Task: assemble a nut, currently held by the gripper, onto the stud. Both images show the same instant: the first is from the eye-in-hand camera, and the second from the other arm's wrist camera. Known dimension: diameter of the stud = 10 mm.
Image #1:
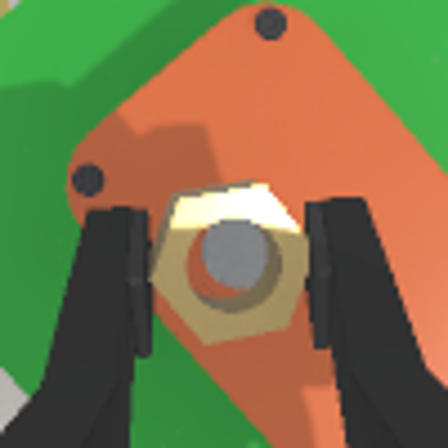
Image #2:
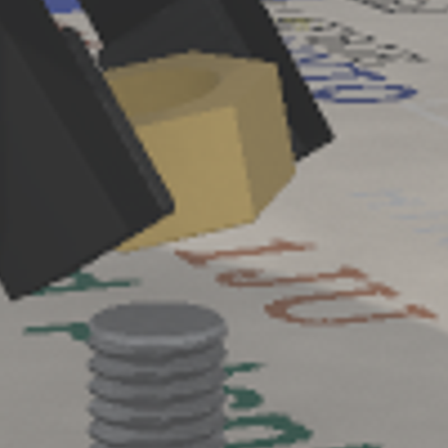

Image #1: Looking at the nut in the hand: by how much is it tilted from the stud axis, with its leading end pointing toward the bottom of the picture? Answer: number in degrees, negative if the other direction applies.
-7
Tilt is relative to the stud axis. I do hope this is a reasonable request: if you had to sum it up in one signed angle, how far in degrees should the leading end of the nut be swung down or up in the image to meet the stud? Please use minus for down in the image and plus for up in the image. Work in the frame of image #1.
-7°
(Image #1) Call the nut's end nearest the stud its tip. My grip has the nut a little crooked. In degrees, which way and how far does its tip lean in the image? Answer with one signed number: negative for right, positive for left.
9°
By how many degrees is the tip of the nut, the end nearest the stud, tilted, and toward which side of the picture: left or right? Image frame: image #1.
9° to the left
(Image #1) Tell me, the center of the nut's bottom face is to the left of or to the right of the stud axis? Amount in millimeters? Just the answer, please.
2.3 mm left
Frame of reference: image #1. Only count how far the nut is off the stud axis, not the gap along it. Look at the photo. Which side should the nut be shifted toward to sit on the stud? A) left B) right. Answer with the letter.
B
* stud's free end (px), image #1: (241, 249)
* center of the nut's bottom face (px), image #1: (222, 254)
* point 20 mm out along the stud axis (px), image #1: (244, 253)
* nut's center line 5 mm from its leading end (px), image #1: (229, 260)
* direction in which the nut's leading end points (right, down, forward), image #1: [-0.24, -0.12, 0.97]
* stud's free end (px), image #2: (157, 318)
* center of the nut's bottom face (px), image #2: (169, 206)
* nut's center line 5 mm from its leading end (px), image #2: (156, 139)
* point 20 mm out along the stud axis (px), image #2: (156, 37)
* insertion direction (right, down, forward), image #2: [-0.02, 0.98, 0.21]
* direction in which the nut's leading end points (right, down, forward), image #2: [0.16, 0.94, 0.30]
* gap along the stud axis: 7.5 mm
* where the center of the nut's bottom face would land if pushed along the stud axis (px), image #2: (169, 310)
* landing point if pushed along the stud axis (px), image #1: (222, 252)
